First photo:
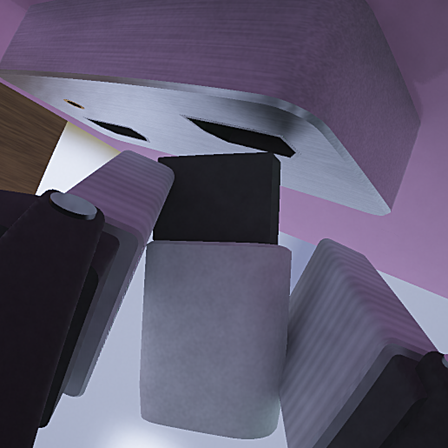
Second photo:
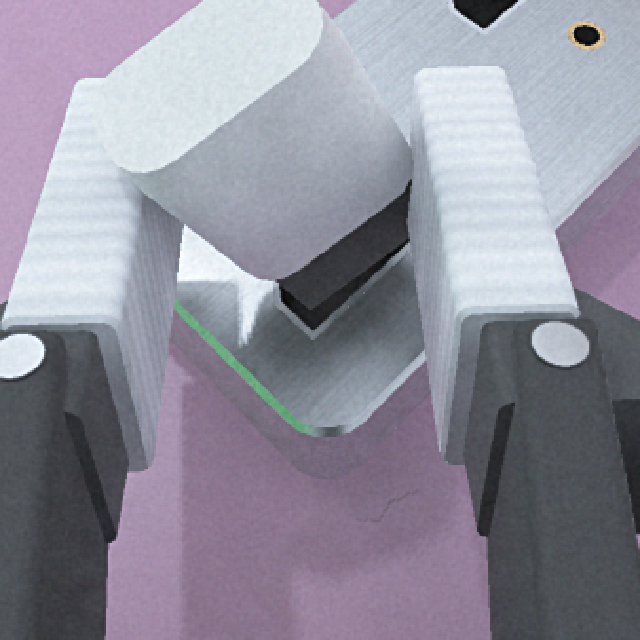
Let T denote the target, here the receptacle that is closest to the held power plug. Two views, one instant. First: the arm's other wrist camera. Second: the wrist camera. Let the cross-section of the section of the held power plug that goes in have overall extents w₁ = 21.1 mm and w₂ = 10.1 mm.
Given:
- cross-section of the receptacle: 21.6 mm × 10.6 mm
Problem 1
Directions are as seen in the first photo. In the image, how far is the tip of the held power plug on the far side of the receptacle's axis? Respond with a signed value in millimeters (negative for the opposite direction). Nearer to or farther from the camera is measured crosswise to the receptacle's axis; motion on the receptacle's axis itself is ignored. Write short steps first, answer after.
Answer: The first photo: tip at (222, 160), receptacle at (244, 138)
The second photo: tip at (354, 237), receptacle at (340, 257)
Let g be the gap along the axis, d the offset away from the first photo's camera, and s the offset to the right in the first photo
s ≈ -2.0 mm
In the first photo it looks 5.3 mm out along the axis: 0.97 g + 0.23 d = 5.3
In the second photo it looks 2.8 mm out along the axis: 0.46 g + 0.88 d - 0.12 s = 2.8
Solving: g = 5.4 mm, d = 0.1 mm
Final answer: 0.1
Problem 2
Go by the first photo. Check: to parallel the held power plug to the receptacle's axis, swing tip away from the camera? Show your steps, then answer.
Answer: If it were straight, the held power plug would be seen about 80° from end-on
It's seen about 76° from end-on
Its tail end leans 80 - 76 = 4° toward the camera, so its tip points away from the camera
Final answer: no
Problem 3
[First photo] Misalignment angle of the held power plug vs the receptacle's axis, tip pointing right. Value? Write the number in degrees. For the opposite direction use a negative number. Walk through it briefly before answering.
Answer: Tip at (222, 160)
30 mm back along its center line: (213, 328)
If it were straight, that would be at (157, 313)
The difference has a component of 57.1 px right
At about 5.59 px/mm, that's 57.1 / 5.59 = 10.2 mm
Its tail end leans asin(10.2 / 30) = 20° that way, so its tip points left
Final answer: -20
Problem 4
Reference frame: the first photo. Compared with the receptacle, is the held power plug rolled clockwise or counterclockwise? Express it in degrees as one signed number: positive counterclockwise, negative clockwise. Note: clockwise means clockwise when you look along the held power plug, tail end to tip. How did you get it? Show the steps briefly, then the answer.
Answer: Across its tip, its midline runs from (170, 163) to (279, 159)
Matched to the receptacle, that would run from (177, 166) to (273, 155)
So it's rolled about 15° clockwise
Final answer: -15
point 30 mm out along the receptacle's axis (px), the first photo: (179, 290)
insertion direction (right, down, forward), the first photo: [0.39, -0.92, 0.00]
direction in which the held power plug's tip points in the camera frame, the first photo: [0.05, -1.00, 0.07]
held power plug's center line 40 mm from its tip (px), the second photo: (234, 101)
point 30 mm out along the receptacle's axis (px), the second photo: (342, 139)
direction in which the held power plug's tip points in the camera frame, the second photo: [0.36, 0.40, 0.84]
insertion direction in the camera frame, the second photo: [0.03, 0.53, 0.85]
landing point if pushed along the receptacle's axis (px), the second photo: (354, 256)
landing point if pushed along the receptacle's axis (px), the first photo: (234, 134)
